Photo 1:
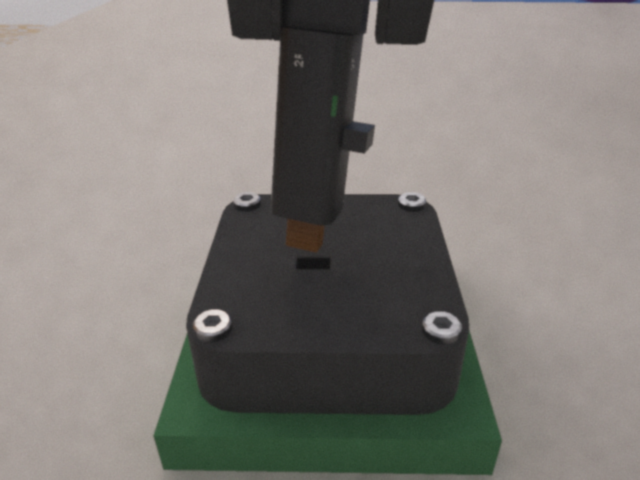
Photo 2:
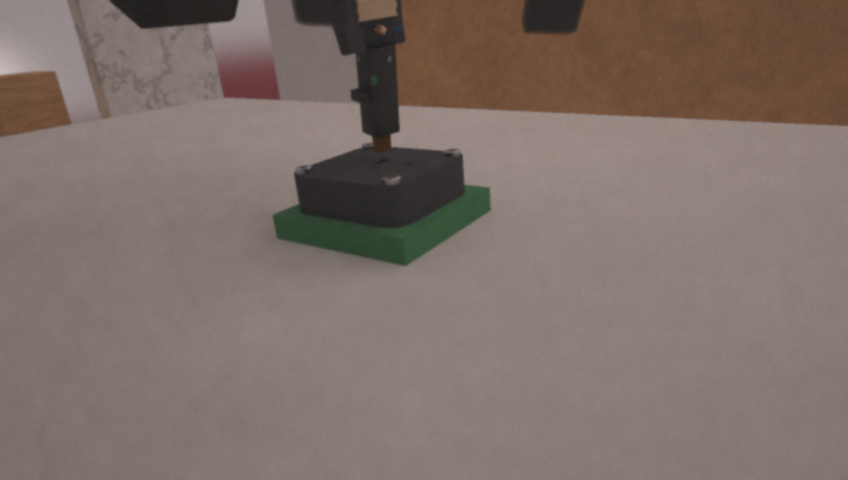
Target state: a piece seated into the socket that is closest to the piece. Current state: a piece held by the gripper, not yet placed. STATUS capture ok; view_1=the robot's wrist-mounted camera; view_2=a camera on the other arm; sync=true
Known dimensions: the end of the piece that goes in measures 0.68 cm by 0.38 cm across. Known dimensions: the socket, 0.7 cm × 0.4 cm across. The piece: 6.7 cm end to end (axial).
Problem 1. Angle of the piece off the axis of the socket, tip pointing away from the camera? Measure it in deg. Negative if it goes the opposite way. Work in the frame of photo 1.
-7

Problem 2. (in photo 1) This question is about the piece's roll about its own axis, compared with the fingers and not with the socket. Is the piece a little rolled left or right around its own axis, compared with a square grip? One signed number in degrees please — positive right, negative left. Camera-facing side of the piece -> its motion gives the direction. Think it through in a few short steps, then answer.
Across its tip, its midline runs from (288, 242) to (320, 249)
Square in the fingers, that would run from (287, 244) to (320, 247)
So it's rolled about 16° left
=> -16

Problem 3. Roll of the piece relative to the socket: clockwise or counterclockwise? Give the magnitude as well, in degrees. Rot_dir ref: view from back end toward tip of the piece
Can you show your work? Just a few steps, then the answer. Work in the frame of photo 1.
Across its tip, its midline runs from (288, 242) to (320, 249)
Matched to the socket, that would run from (287, 244) to (320, 247)
So it's rolled about 16° clockwise
=> 16 degrees clockwise

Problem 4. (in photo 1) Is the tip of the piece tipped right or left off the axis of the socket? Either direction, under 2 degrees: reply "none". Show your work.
Tip at (304, 245)
30 mm back along its center line: (317, 95)
If it were straight, that would be at (299, 101)
The difference has a component of 18.4 px right
At about 5.72 px/mm, that's 18.4 / 5.72 = 3.2 mm
Its back end leans asin(3.2 / 30) = 6° that way, so its tip points left
=> Left
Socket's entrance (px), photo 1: (313, 262)
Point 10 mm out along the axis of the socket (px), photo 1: (312, 221)
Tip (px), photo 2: (382, 149)
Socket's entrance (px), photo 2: (380, 161)
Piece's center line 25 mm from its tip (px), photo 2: (378, 88)
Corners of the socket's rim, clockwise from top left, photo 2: (371, 162), (381, 158), (389, 159), (378, 163)
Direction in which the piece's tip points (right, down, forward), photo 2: [0.02, 0.86, 0.51]
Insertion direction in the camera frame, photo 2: [0.08, 0.93, 0.37]
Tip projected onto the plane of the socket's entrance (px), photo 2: (383, 159)
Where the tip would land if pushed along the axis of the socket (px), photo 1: (304, 262)
